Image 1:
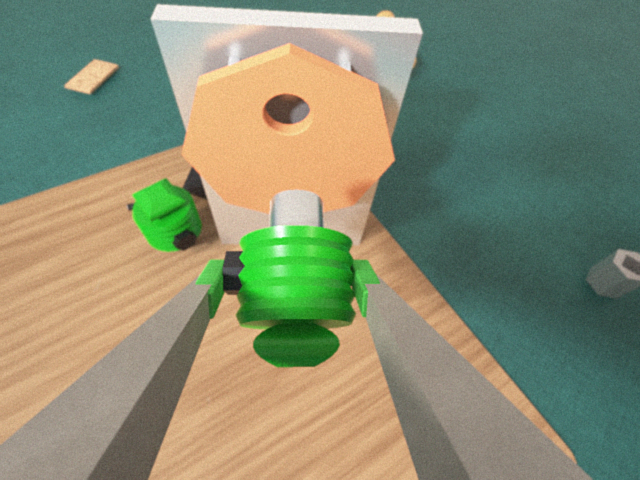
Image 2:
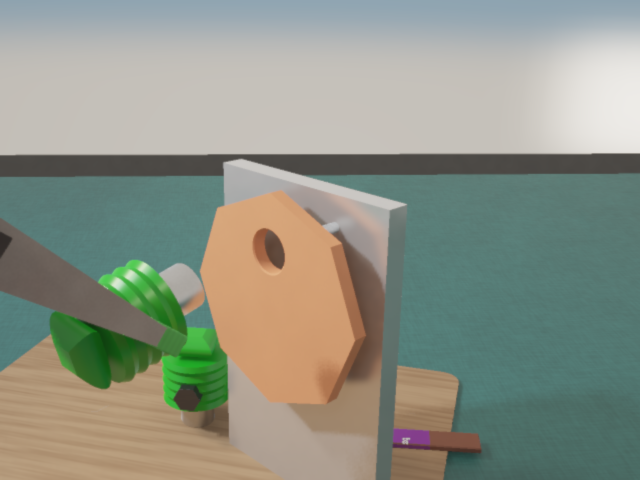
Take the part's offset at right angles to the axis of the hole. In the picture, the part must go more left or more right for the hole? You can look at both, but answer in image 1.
More left
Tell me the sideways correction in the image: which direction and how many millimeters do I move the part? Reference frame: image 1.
Left, 4.4 mm
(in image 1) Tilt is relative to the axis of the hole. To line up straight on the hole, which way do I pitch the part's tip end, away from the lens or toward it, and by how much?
Away from the lens, 13°
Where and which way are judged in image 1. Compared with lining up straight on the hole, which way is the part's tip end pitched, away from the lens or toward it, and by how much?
Toward the lens, 13°
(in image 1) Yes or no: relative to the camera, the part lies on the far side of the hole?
Yes
